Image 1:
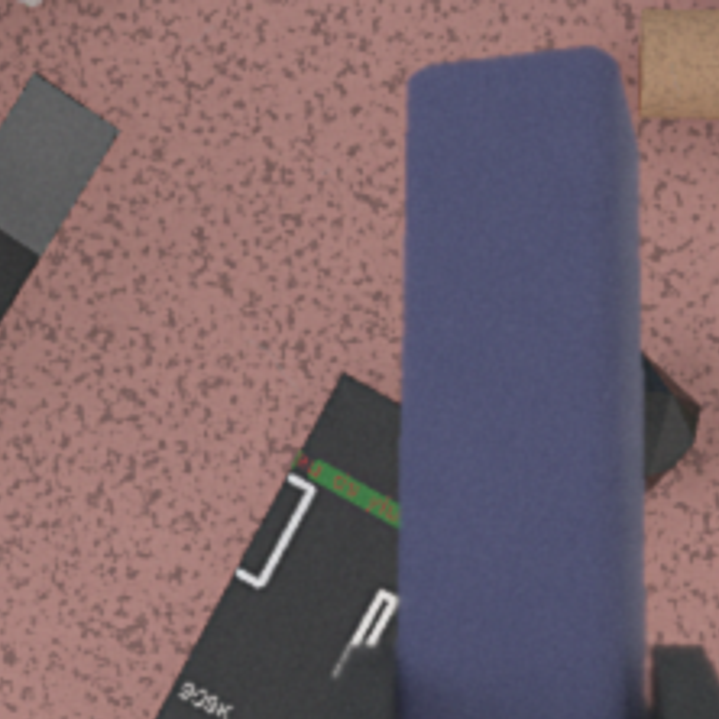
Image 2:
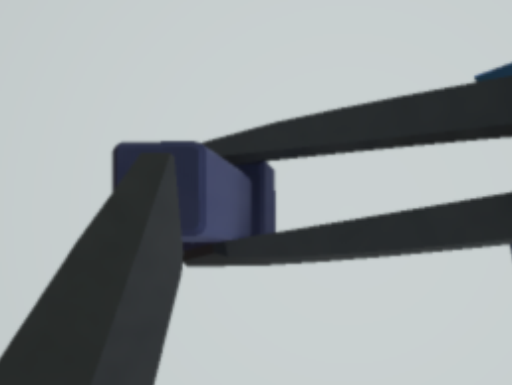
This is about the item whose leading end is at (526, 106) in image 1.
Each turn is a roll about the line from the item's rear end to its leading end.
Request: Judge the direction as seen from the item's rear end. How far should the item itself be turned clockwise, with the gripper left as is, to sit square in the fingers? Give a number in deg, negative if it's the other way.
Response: 11
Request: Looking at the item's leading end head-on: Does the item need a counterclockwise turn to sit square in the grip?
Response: Yes
